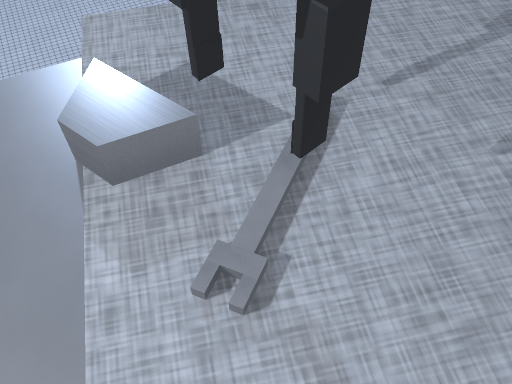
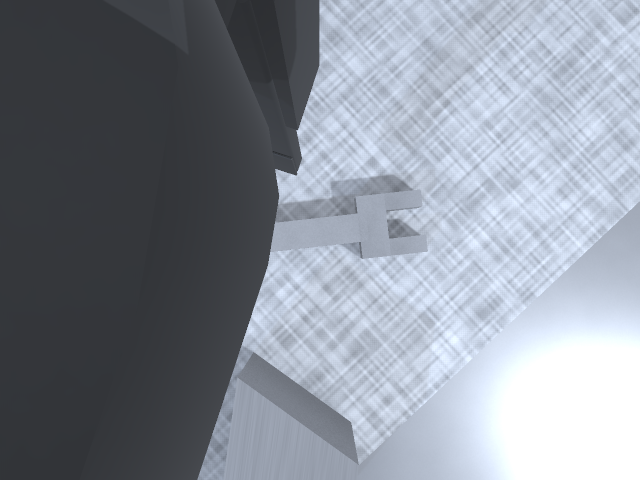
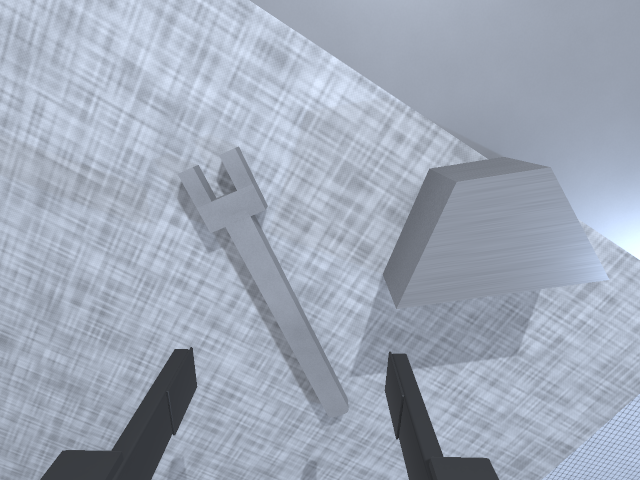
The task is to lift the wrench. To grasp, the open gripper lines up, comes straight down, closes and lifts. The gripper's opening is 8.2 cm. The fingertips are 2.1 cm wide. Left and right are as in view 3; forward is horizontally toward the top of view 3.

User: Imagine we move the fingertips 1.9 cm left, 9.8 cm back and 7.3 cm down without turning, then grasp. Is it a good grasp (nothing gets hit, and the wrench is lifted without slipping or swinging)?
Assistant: No

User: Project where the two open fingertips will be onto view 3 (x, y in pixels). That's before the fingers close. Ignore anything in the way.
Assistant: (220, 409) and (333, 411)

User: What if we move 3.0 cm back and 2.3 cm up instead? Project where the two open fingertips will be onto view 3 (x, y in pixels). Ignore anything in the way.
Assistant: (184, 469) and (392, 473)

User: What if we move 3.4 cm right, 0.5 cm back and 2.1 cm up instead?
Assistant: (269, 416) and (486, 420)

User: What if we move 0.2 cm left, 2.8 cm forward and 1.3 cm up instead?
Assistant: (168, 328) and (392, 333)

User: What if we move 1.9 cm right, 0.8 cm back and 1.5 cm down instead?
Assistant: (248, 359) and (420, 363)

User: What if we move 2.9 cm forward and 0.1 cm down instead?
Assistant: (187, 306) and (391, 311)

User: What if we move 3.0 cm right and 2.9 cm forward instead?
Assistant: (260, 308) and (465, 312)
